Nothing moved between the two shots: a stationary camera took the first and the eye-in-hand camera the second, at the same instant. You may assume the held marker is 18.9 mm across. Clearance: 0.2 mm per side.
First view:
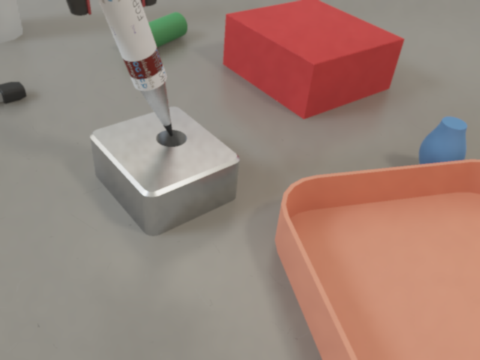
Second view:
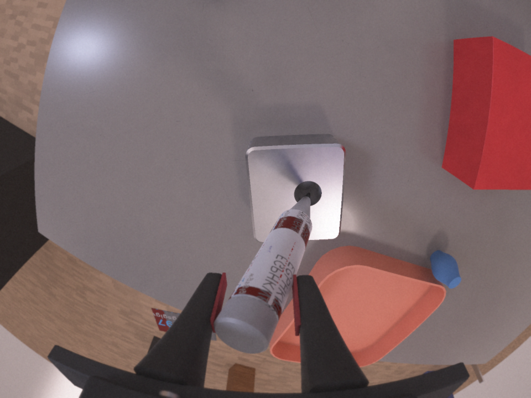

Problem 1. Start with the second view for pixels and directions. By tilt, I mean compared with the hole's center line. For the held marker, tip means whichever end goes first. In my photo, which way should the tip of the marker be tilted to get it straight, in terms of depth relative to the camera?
Toward the camera
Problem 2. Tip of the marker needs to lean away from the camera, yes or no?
No
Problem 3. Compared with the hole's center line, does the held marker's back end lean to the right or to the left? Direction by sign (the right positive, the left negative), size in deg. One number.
-16
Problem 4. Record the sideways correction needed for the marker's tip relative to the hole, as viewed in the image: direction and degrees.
Left, 16°
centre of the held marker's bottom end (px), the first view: (171, 135)
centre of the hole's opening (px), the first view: (171, 138)
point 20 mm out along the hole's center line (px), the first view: (171, 110)
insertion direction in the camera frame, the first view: [-0.08, 0.78, 0.63]
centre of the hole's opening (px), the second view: (307, 194)
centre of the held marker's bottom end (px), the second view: (309, 193)
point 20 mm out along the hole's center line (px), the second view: (311, 207)
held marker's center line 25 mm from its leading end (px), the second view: (301, 210)
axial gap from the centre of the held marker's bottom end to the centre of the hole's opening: 1 mm
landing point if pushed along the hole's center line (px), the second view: (308, 193)
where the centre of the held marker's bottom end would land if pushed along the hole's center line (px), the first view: (171, 137)
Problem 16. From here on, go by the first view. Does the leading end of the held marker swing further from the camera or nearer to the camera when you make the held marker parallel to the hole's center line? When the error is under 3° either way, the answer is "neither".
nearer
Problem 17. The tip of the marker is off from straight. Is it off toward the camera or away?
away
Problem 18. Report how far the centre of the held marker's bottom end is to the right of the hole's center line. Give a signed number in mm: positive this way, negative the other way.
0
